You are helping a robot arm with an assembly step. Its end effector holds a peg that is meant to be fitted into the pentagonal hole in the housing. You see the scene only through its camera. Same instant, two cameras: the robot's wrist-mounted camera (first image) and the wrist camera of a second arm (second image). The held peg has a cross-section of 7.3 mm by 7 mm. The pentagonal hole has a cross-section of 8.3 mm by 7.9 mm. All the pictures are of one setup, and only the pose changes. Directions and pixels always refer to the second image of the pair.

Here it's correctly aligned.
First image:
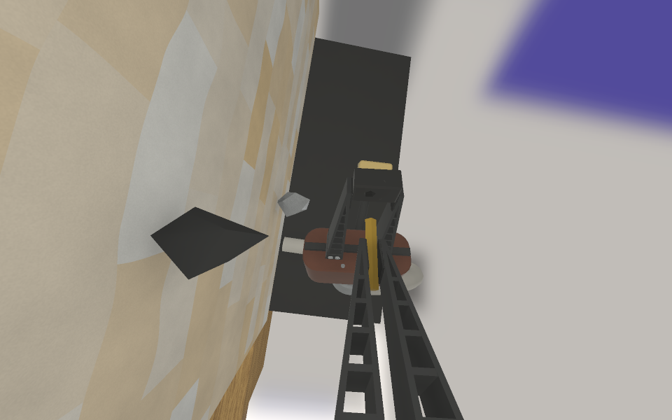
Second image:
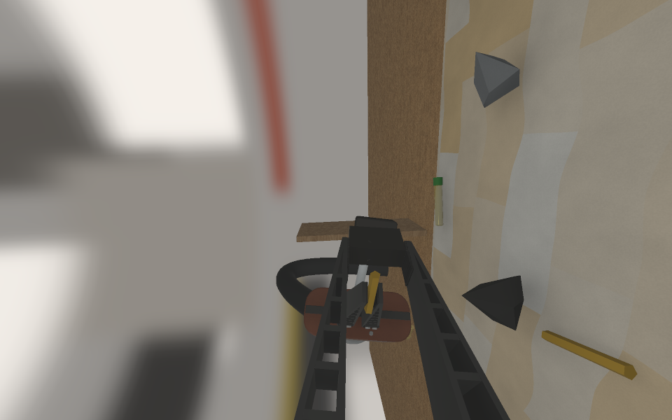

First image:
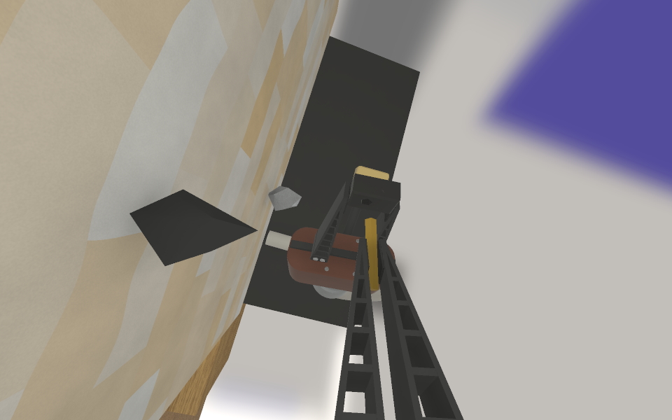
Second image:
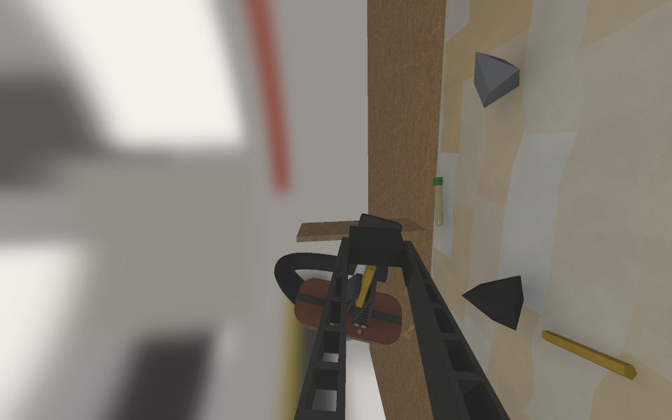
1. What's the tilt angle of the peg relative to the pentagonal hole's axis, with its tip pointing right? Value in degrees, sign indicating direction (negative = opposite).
6

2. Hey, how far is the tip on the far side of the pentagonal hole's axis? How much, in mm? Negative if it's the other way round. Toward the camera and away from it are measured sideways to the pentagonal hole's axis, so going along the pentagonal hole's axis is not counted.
0.0
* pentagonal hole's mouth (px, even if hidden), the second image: (379, 254)
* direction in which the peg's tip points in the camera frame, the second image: [0.13, -0.82, -0.55]

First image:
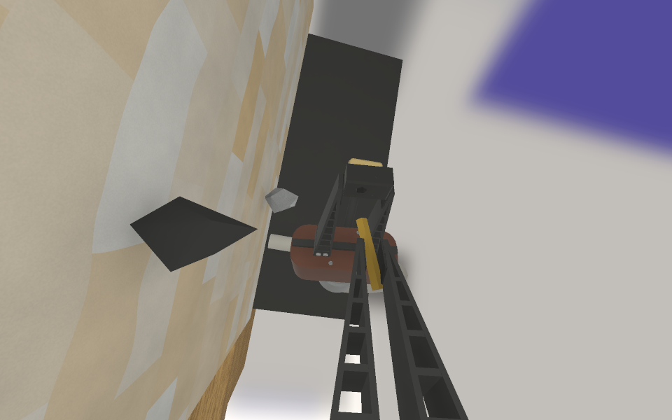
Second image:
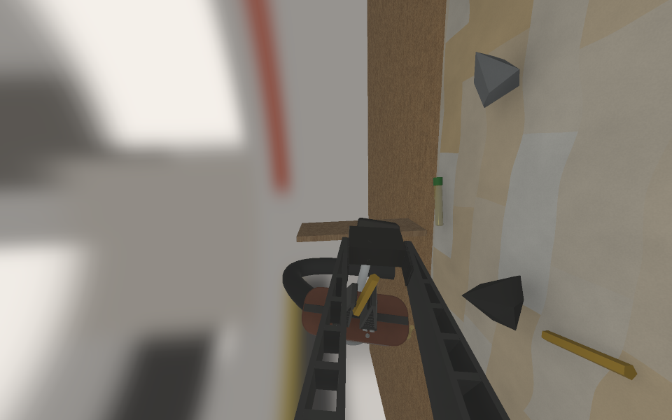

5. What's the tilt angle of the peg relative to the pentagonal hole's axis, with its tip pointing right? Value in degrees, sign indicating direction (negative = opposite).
12

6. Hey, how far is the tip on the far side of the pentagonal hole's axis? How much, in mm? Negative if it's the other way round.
-0.4
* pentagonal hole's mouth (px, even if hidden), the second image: (379, 254)
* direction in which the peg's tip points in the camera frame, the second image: [0.26, -0.81, -0.52]

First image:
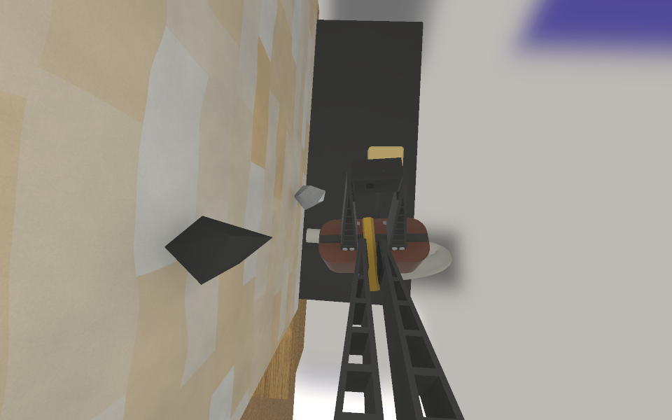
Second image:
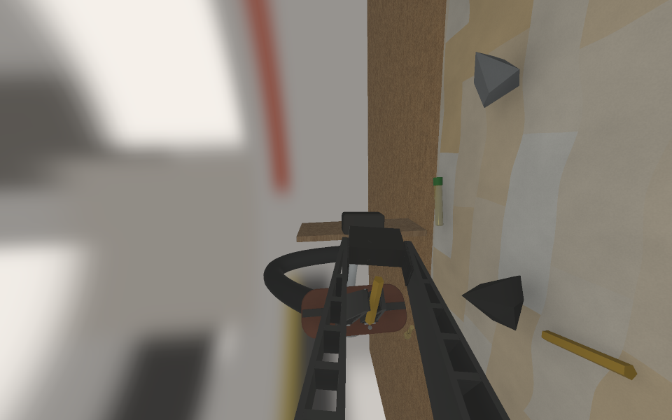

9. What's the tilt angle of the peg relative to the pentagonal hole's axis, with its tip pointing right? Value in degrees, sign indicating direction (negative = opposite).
0

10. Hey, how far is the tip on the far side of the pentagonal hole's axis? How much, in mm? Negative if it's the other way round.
-0.8
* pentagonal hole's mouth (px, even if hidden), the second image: (379, 254)
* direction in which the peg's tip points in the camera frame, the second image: [0.08, -0.90, -0.43]
